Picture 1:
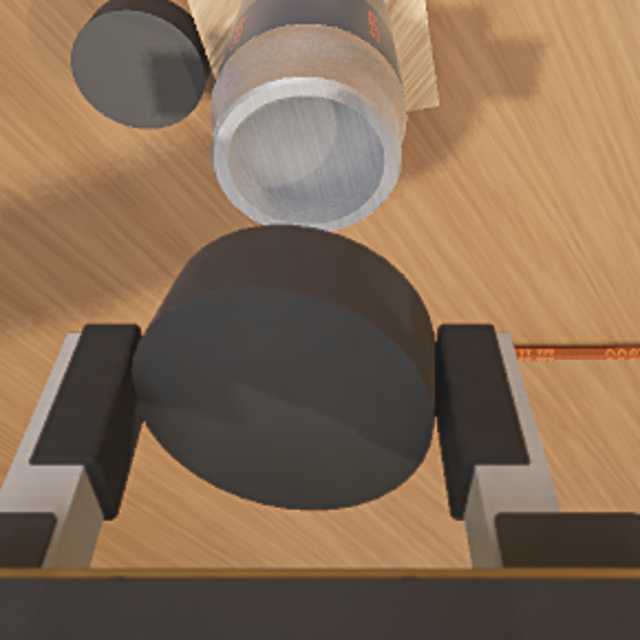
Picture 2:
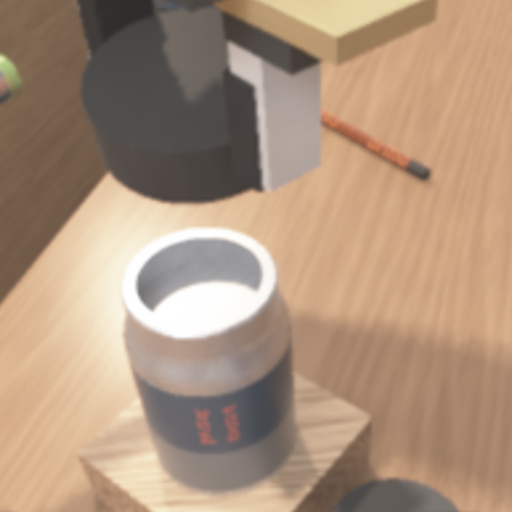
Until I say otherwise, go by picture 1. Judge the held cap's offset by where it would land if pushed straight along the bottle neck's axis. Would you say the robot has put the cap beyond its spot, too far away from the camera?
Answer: Yes
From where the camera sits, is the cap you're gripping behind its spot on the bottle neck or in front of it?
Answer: Behind
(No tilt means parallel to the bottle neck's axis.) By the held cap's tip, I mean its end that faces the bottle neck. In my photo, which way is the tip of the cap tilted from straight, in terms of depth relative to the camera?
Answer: Away from the camera
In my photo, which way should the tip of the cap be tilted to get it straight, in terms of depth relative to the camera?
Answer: Toward the camera
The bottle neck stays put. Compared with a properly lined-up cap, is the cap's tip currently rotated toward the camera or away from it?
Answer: The tip is rotated 7° away from the camera.
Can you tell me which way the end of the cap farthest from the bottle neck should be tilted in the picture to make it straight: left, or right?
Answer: Right
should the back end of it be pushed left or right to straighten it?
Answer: right
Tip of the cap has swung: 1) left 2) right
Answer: 2
